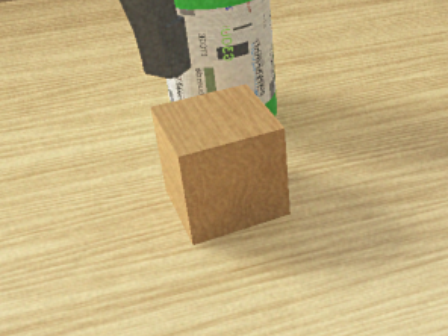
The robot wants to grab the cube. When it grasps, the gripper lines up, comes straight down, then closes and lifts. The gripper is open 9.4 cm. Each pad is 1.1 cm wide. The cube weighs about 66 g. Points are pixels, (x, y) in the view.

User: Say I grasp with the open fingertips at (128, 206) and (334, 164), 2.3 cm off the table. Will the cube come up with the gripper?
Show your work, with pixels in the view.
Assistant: Way in: clear.
The fingers overlap it by 2.5 cm from their tips.
Width at the pads: 4.8 cm
Once gripped, the pads press on it about 5° from head-on.
Weight: about 66 g
Center of mass: (220, 160), 2.1 cm horizontally from the middle of where it's gripped
The pads can hold that.
Answer: Yes
